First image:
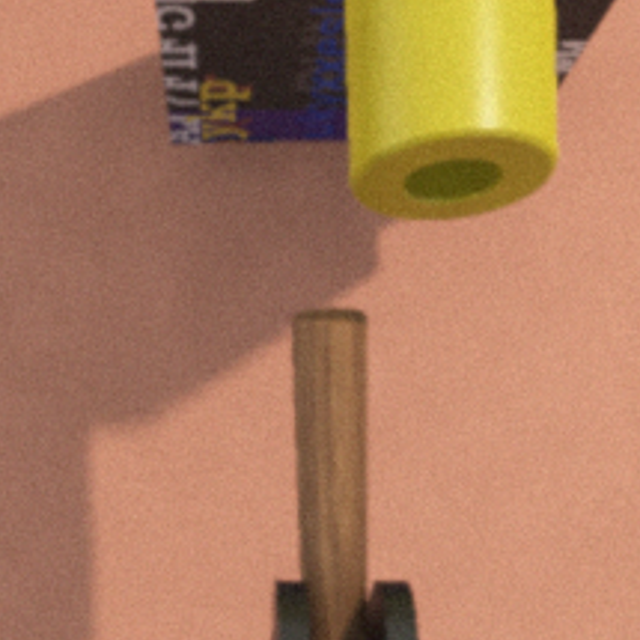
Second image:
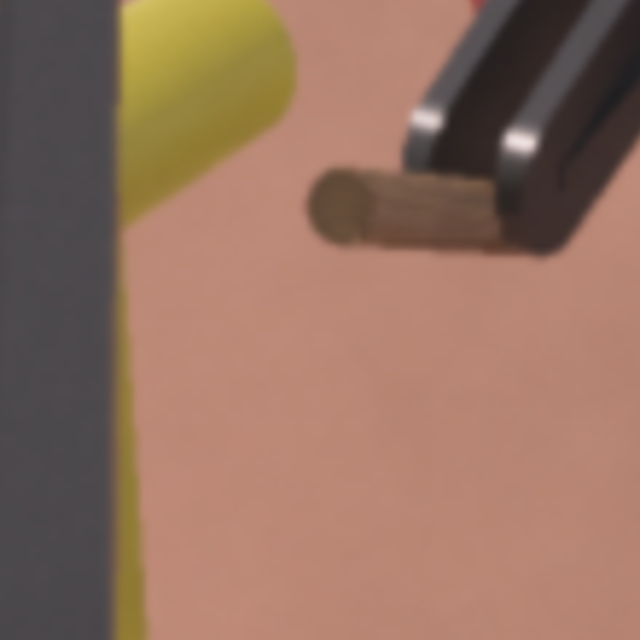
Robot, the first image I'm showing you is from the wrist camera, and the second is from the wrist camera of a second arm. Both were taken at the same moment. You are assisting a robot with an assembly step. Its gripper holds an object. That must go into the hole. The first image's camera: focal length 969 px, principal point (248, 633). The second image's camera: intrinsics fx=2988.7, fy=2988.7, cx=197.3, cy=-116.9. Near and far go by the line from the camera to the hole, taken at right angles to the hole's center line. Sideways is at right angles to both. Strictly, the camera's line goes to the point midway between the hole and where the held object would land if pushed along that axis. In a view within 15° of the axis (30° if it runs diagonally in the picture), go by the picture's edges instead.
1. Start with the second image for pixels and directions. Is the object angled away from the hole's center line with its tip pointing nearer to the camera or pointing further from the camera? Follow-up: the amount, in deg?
nearer, 19 deg

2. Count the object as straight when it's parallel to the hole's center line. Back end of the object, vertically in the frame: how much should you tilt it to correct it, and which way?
18°, up

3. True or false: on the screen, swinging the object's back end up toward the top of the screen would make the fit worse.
False

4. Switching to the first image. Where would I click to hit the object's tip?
(328, 314)

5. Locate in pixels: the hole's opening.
(451, 182)

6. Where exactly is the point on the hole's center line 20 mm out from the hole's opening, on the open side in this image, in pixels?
(457, 414)

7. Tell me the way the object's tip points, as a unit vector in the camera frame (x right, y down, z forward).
[-0.06, -0.89, -0.46]

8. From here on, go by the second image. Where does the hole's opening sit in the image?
(222, 53)

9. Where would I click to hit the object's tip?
(340, 205)

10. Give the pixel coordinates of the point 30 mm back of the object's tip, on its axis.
(462, 216)

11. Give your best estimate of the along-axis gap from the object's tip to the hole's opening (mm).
6 mm

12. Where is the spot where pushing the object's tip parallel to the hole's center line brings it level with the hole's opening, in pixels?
(308, 229)

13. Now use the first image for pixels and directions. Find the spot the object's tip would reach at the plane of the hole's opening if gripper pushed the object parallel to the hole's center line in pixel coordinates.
(327, 255)
